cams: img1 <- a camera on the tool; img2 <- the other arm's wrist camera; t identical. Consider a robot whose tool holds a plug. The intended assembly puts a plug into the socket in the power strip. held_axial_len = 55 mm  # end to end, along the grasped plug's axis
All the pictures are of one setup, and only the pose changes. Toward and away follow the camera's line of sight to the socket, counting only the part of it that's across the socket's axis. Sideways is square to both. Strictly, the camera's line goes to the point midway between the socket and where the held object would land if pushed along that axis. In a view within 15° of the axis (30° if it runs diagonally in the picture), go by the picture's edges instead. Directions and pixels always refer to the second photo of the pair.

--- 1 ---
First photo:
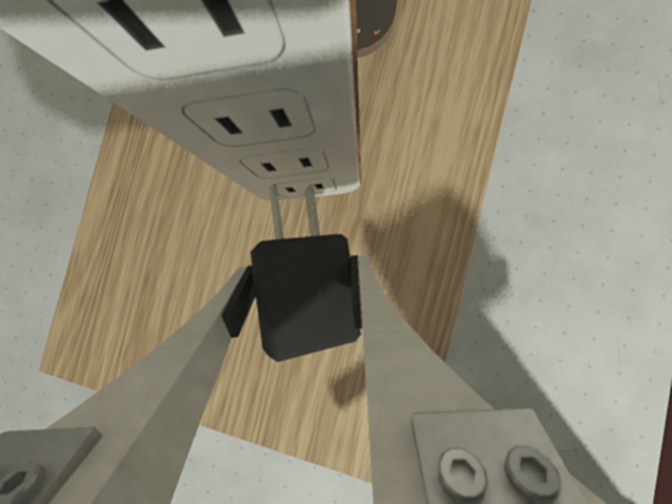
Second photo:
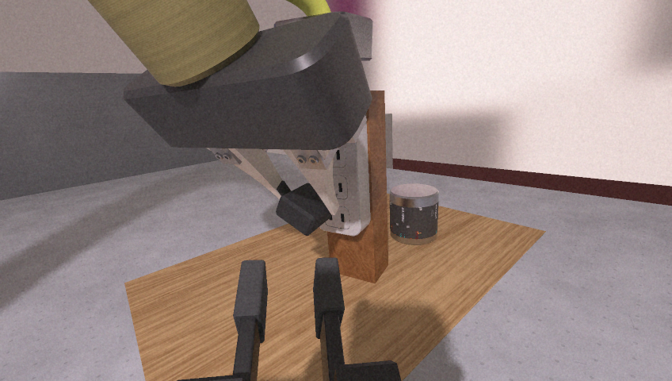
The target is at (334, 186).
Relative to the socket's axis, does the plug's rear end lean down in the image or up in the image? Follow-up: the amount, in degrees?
down, 2 deg
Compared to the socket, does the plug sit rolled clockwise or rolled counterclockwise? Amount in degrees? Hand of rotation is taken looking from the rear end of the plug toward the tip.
clockwise, 29 deg
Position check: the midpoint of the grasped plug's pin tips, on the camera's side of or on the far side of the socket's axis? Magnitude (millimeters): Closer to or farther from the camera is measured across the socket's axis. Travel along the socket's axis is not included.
far side, 1.6 mm
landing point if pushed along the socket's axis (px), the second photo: (334, 190)
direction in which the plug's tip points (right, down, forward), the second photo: [0.46, -0.31, 0.83]

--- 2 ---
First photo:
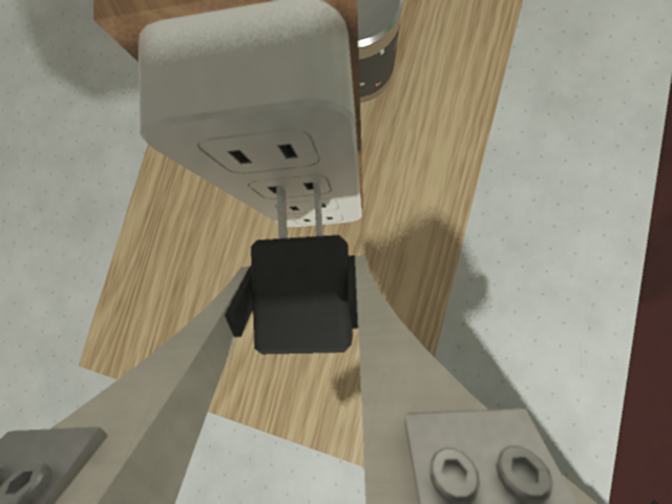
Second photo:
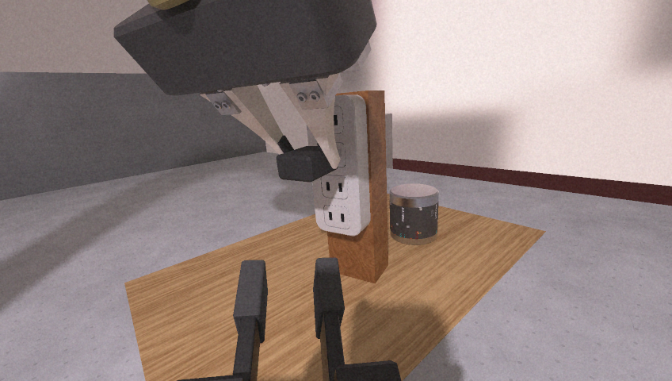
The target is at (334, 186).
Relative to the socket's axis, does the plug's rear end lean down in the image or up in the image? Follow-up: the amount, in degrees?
down, 1 deg
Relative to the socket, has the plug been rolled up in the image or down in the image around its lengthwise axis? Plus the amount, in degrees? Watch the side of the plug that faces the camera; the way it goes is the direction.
0 deg
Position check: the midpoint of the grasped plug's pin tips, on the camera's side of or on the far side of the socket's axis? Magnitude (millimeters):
camera's side, 15.0 mm
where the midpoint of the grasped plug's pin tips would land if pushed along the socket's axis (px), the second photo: (334, 152)
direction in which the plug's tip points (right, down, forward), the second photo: [0.52, -0.32, 0.79]

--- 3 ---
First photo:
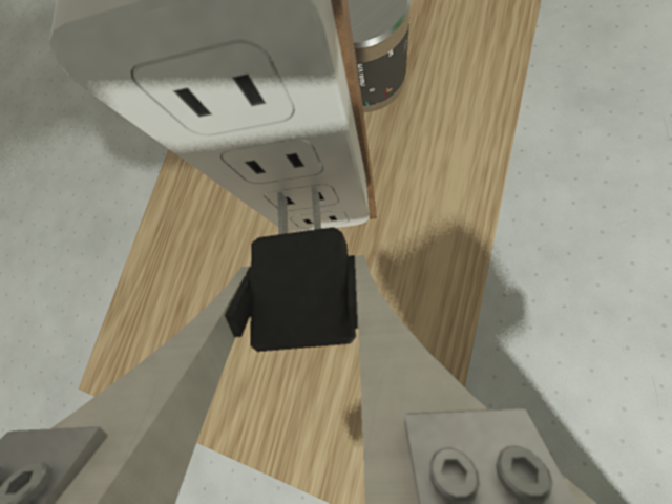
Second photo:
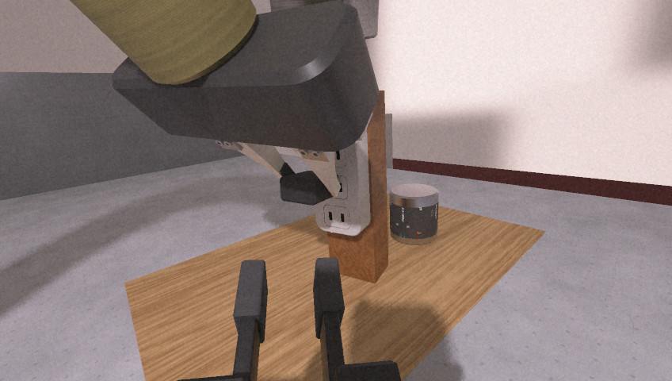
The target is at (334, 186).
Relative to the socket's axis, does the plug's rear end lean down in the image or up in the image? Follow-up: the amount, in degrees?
up, 4 deg
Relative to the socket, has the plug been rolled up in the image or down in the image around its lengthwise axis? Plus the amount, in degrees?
down, 2 deg
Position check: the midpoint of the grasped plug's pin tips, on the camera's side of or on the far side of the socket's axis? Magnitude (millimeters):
camera's side, 3.9 mm
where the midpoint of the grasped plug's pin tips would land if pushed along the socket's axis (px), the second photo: (333, 178)
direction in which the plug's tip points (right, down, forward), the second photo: [0.48, -0.19, 0.86]

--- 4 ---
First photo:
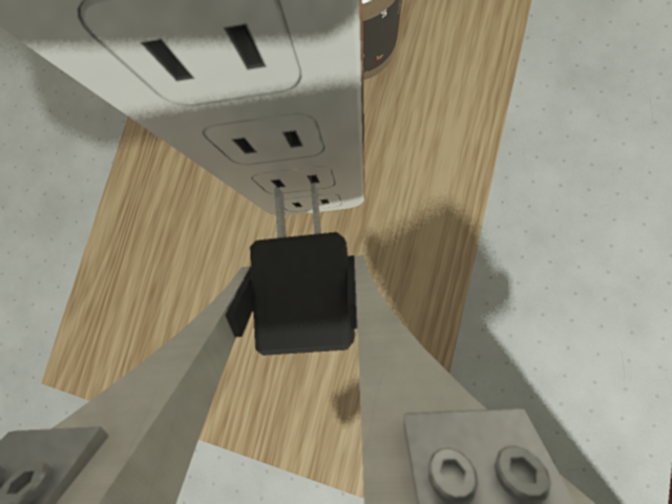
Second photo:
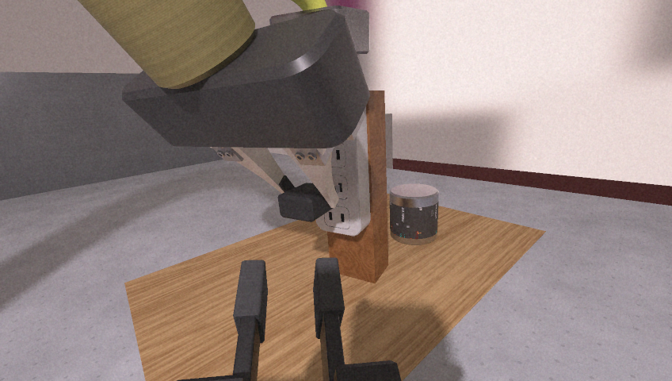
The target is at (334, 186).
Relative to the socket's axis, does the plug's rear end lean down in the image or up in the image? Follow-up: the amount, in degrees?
0 deg
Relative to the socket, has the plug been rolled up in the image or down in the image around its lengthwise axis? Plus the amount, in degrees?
0 deg
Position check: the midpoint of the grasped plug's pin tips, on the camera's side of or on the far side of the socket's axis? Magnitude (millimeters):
0.0 mm
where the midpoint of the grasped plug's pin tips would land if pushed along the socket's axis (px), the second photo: (334, 186)
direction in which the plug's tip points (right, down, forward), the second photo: [0.50, -0.29, 0.82]
